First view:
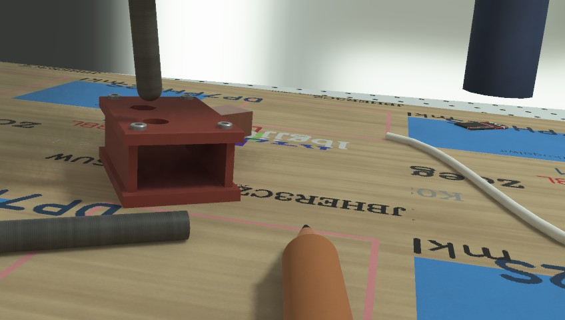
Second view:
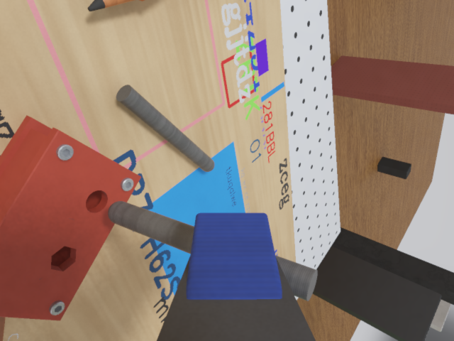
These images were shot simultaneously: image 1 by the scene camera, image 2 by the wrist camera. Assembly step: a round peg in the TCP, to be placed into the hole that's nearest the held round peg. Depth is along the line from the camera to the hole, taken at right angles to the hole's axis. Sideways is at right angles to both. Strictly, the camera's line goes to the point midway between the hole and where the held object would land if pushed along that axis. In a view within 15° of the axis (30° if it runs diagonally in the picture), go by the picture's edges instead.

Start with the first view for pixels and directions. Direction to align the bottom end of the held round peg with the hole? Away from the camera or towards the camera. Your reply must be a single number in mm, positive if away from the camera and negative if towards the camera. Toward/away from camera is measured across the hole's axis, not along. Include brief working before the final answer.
The first view: tip at [150, 100], hole at [155, 121]
The second view: tip at [111, 209], hole at [97, 201]
Let g be the gap along the axis, d the offset away from the first view's camera, and s the offset to the right in the first view
s ≈ -1.9 mm
In the first view it looks 7.2 mm out along the axis: 0.98 g + 0.22 d = 7.2
In the second view it looks -0.4 mm across the axis (down is positive): 1.0 d - 0.07 s = -0.4
Solving: g = 7.5 mm, d = -0.5 mm
Answer: 0.5

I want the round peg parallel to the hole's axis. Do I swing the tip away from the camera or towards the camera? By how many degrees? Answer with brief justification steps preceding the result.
If it were straight, the round peg would be seen about 79° from end-on
It's seen about 71° from end-on
Its tail end leans 79 - 71 = 8° towards the camera, so its tip points away from the camera
Answer: Towards, 8 degrees
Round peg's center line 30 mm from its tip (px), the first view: [143, 13]
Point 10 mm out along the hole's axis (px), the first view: [156, 93]
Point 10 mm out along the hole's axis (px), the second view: [111, 210]
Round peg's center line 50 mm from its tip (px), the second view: [227, 253]
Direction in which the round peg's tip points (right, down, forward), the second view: [-0.86, -0.22, 0.46]
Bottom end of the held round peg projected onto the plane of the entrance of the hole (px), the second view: [101, 202]
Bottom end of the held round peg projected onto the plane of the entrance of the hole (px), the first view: [150, 121]
